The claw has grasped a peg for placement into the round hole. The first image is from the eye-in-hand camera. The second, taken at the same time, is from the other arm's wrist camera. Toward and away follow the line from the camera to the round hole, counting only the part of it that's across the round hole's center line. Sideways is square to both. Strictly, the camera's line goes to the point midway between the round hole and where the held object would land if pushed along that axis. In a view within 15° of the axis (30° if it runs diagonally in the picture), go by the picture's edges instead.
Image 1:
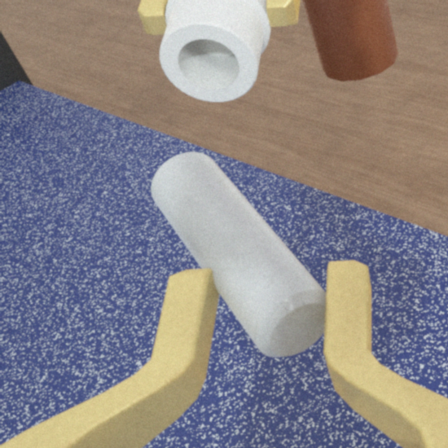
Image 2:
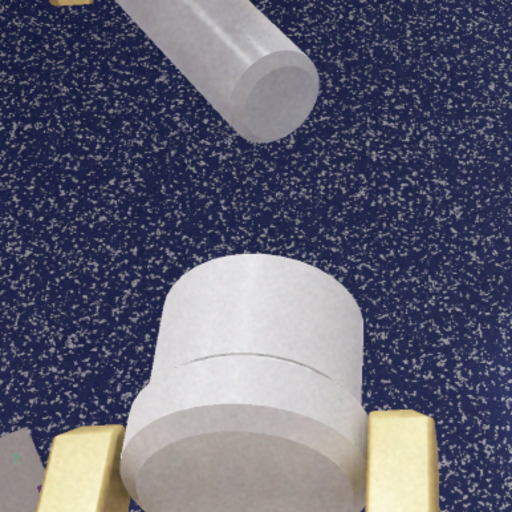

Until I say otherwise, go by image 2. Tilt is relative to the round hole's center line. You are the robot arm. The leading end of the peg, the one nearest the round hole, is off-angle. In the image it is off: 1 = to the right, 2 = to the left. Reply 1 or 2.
1
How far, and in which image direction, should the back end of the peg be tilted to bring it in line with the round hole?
34° to the right
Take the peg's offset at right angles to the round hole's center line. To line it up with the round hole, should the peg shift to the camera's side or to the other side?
the other side
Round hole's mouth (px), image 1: [208, 64]
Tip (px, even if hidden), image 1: [182, 179]
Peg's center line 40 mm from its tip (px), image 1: [276, 300]
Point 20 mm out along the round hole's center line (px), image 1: [195, 119]
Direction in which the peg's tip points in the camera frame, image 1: [-0.58, -0.57, 0.58]
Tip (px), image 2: [280, 103]
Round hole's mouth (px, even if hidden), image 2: [264, 322]
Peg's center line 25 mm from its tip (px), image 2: [195, 16]
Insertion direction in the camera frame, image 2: [0.02, 0.78, -0.62]
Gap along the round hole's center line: 40 mm
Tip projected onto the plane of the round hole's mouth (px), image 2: [256, 317]
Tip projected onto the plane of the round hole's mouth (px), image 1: [210, 61]
